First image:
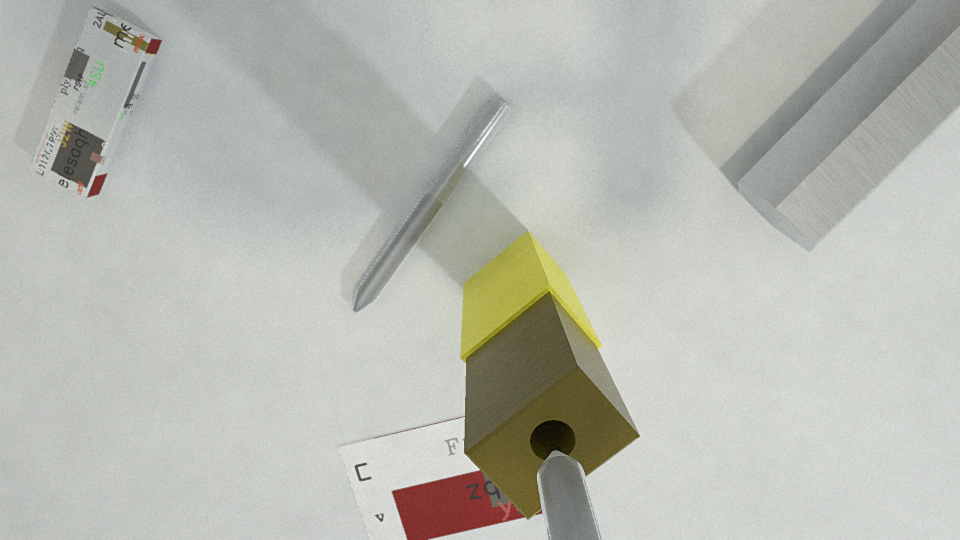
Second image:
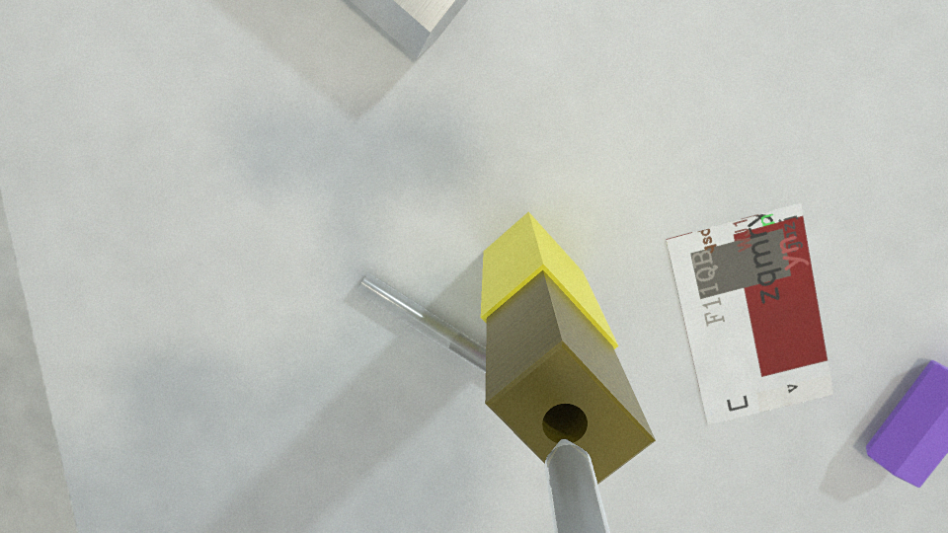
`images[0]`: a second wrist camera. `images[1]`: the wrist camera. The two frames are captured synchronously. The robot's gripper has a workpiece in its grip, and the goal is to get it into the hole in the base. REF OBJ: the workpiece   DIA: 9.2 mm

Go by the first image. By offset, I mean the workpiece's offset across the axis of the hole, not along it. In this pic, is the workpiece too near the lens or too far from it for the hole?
Too near
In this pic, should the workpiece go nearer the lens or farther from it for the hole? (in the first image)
Farther
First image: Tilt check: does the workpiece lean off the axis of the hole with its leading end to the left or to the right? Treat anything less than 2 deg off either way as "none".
none
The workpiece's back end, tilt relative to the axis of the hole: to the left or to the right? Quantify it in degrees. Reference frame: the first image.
0 deg
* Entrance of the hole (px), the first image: (552, 440)
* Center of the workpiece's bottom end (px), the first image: (555, 455)
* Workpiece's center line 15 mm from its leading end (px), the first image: (565, 497)
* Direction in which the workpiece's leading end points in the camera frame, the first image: [-0.01, -0.25, 0.97]
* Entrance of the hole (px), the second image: (564, 424)
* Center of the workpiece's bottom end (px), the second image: (564, 444)
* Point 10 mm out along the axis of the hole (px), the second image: (570, 447)
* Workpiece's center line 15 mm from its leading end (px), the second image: (572, 485)
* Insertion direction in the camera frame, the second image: [0.02, -0.26, 0.96]
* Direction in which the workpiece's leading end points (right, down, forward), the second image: [0.02, -0.26, 0.96]
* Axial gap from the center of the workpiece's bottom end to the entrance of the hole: 8 mm
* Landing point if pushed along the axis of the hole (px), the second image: (560, 425)
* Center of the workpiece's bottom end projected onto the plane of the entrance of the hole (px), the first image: (551, 436)
